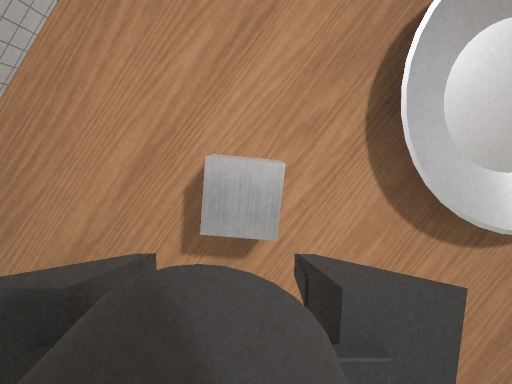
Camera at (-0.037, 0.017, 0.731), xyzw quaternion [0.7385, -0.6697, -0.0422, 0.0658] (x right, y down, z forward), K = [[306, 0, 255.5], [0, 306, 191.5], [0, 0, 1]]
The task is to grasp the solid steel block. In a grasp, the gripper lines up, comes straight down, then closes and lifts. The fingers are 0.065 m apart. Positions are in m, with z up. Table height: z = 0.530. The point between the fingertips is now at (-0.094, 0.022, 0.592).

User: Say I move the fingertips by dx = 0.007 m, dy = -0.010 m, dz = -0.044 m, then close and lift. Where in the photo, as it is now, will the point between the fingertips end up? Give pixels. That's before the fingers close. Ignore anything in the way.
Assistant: (247, 227)

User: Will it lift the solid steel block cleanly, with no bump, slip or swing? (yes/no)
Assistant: yes

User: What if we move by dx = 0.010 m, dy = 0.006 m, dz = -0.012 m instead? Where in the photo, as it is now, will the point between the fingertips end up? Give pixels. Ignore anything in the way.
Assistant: (218, 236)
